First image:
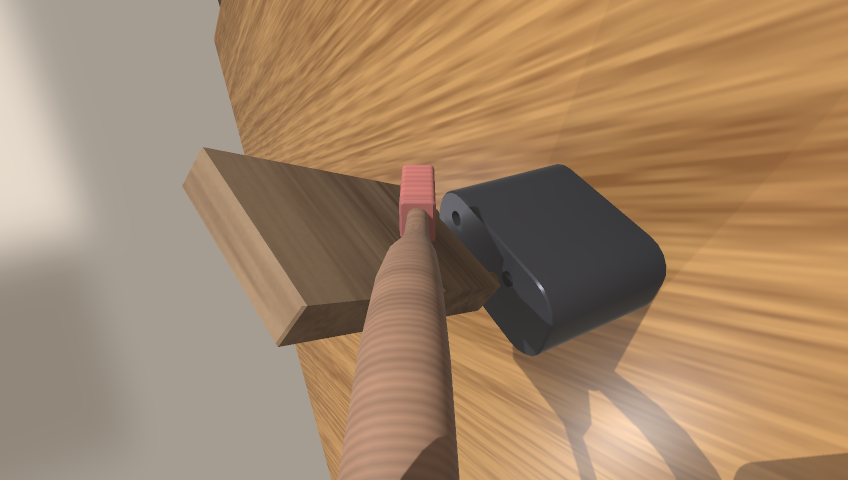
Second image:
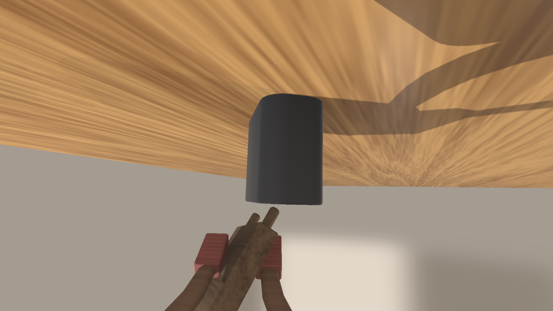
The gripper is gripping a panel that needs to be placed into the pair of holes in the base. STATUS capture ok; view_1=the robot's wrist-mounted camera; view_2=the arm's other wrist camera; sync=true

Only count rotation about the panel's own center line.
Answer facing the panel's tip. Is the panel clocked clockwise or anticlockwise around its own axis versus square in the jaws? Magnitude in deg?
anticlockwise, 24°
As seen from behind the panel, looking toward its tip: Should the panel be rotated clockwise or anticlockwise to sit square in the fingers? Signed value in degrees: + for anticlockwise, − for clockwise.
24
